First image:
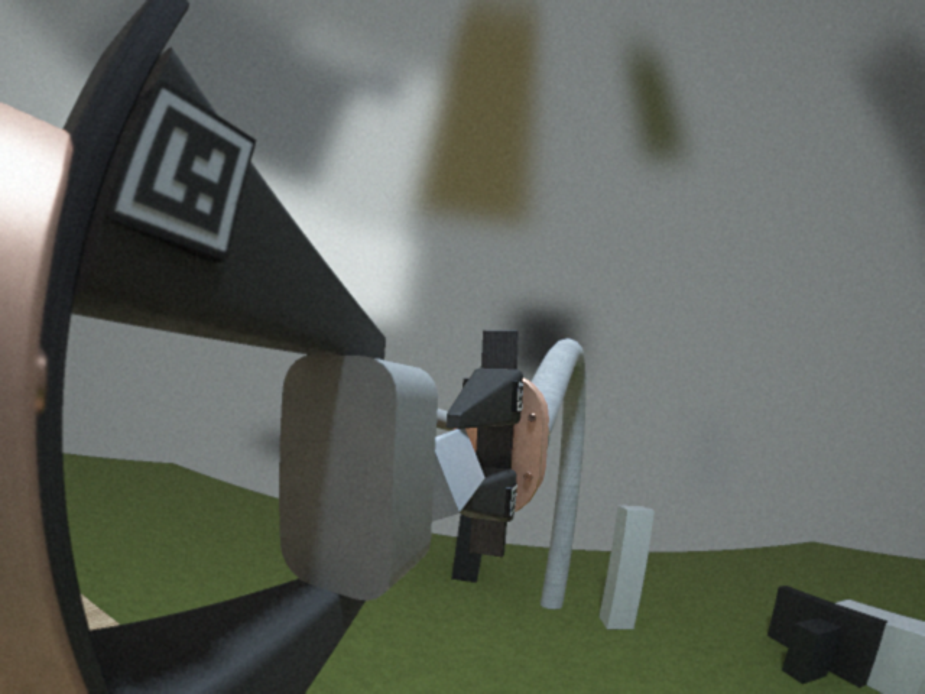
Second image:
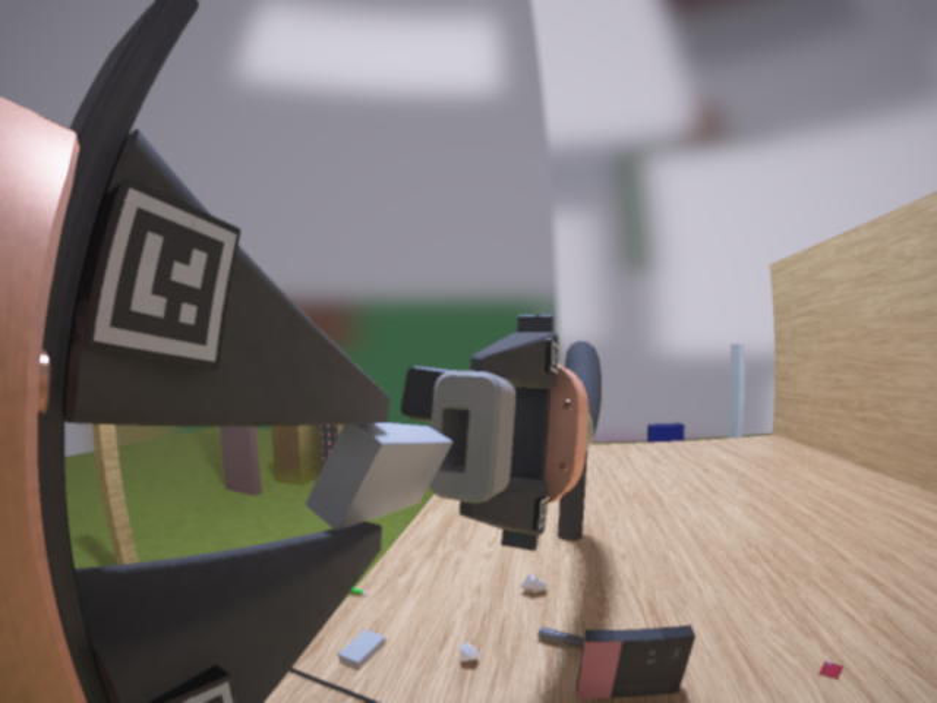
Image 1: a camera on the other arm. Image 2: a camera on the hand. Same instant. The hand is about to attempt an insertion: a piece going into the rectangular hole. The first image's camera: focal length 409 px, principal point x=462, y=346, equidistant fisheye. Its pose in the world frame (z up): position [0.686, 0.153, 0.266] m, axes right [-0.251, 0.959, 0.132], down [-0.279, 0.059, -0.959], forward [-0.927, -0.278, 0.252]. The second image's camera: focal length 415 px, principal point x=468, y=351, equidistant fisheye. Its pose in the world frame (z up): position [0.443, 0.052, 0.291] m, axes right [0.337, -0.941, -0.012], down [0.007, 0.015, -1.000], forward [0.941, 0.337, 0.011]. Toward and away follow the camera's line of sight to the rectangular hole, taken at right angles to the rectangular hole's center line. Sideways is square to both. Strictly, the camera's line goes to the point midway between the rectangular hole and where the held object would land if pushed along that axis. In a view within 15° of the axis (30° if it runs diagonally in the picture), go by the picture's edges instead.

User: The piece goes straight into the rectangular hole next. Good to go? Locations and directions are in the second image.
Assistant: No. Swing the piece's tail end 4° away from the camera, pivoting on its tip. Turn it 24° counterclockwise, as seen from its tail end. Shift the piece 7.2 mm up in the image and 2.0 mm toward the camera. Then slide it straight in.
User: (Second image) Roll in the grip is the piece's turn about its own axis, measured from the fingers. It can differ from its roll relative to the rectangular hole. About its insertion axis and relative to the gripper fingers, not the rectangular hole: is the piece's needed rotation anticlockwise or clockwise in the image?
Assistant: anticlockwise
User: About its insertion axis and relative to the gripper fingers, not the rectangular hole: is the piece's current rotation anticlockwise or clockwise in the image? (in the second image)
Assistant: clockwise
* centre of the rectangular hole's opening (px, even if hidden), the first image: x=397, y=472
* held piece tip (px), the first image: x=430, y=483
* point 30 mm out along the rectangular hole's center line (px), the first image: x=436, y=457
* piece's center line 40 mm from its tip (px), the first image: x=459, y=460
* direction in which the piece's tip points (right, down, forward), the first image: [-0.21, -0.09, -0.97]
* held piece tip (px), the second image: x=422, y=465
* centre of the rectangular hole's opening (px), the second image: x=452, y=440
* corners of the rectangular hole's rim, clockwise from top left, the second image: x=442, y=407, x=468, y=409, x=463, y=473, x=437, y=470
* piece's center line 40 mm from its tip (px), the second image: x=360, y=473
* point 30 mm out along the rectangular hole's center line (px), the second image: x=417, y=443
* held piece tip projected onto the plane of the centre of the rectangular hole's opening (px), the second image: x=451, y=459
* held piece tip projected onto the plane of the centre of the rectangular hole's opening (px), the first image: x=397, y=500
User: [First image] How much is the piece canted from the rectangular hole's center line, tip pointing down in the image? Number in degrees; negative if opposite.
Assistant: 4
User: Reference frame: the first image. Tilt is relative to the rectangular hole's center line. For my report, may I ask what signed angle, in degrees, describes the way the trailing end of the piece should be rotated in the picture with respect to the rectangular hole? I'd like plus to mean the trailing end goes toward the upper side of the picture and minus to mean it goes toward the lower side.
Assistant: -4°
